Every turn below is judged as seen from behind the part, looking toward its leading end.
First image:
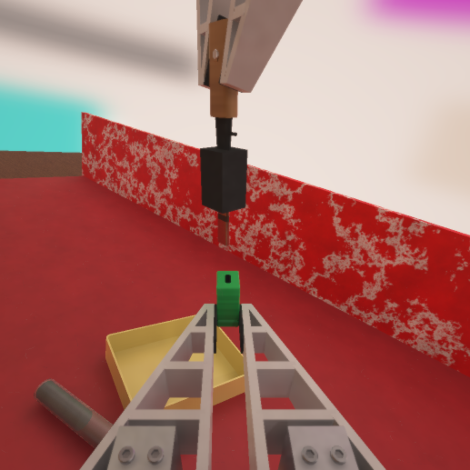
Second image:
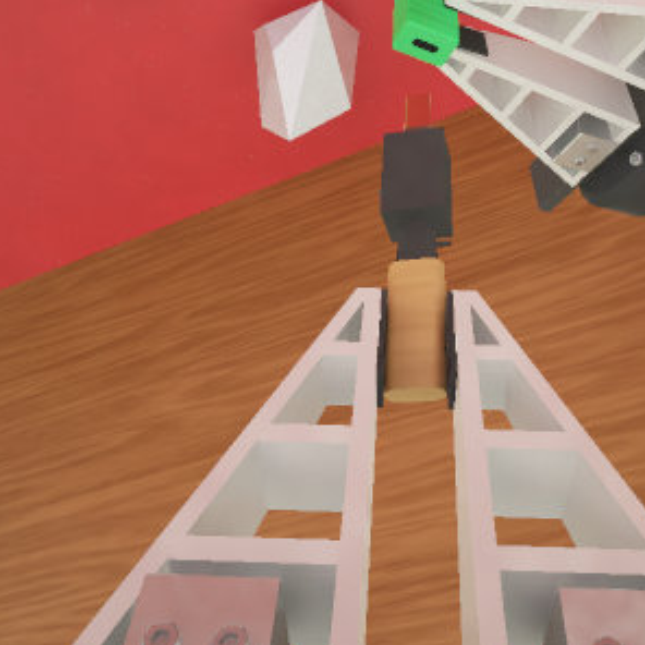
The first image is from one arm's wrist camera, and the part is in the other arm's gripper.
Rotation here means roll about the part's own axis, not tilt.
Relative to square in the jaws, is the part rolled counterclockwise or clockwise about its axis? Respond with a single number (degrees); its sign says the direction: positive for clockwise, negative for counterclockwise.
-12.5
